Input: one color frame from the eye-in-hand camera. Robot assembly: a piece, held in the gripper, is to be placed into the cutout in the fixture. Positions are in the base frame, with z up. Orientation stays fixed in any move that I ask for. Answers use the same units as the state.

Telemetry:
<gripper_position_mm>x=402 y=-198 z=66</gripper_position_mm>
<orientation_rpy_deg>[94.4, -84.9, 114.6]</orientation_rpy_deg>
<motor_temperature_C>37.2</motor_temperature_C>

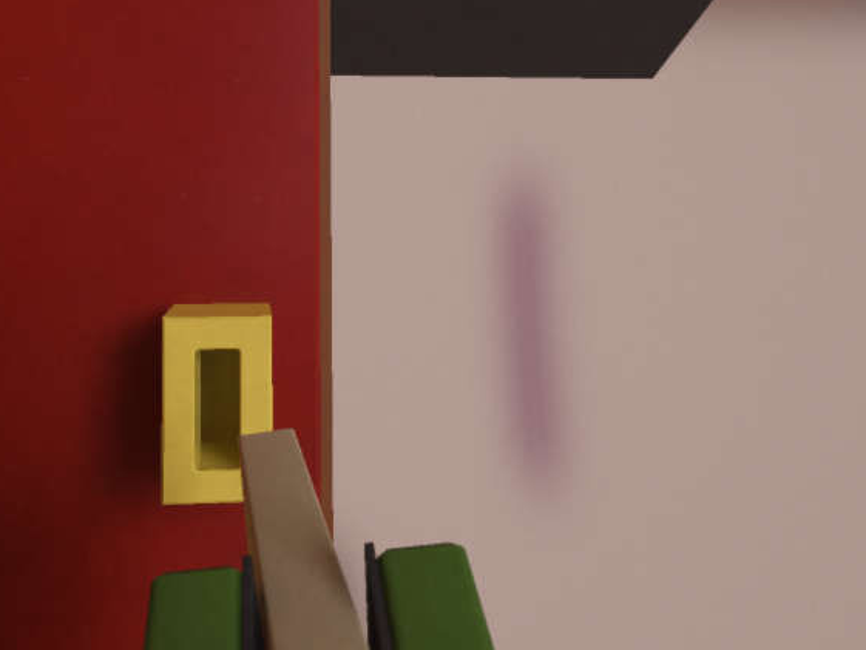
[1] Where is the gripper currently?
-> x=402 y=-198 z=66

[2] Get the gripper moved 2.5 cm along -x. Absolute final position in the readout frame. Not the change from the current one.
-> x=377 y=-198 z=66
